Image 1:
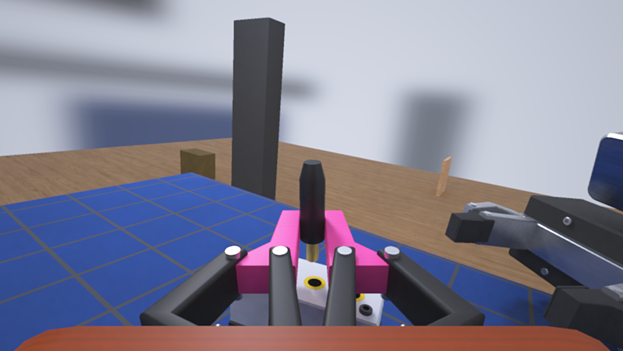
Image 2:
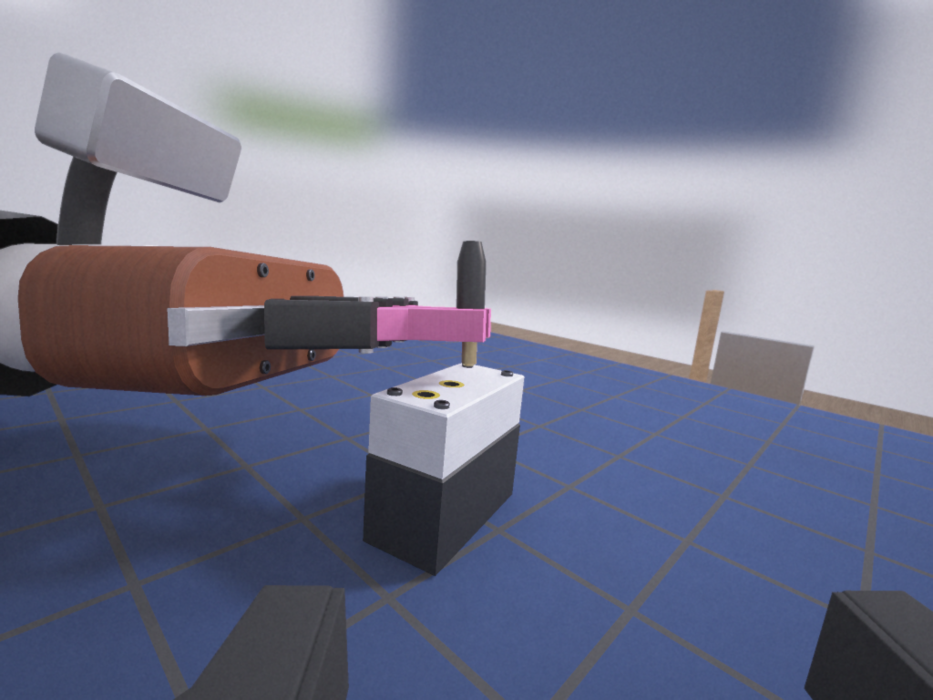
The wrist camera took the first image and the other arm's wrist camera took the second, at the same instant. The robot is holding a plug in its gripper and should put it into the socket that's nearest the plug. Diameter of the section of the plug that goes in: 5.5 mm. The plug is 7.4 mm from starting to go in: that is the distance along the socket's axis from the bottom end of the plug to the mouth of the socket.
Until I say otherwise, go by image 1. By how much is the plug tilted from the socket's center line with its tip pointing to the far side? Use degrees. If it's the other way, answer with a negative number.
4
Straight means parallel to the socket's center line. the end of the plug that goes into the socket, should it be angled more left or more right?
left
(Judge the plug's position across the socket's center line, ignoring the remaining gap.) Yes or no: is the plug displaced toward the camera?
No
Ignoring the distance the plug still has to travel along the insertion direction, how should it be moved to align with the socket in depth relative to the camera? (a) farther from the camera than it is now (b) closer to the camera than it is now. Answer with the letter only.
b
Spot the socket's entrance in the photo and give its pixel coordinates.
[314, 282]
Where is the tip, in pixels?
[312, 259]
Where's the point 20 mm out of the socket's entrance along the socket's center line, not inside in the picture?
[319, 240]
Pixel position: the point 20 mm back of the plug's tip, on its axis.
[312, 218]
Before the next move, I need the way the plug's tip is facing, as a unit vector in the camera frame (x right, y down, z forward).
[0.00, 0.94, 0.34]
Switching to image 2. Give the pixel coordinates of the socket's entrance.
[451, 384]
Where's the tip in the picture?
[468, 365]
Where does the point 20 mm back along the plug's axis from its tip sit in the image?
[470, 310]
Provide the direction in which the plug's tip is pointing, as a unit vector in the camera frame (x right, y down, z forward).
[-0.03, 0.99, 0.11]
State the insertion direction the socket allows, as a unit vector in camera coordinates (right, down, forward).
[-0.08, 0.97, 0.21]
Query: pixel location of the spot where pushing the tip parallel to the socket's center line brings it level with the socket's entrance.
[467, 384]
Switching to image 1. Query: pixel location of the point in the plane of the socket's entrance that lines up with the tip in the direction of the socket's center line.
[310, 274]
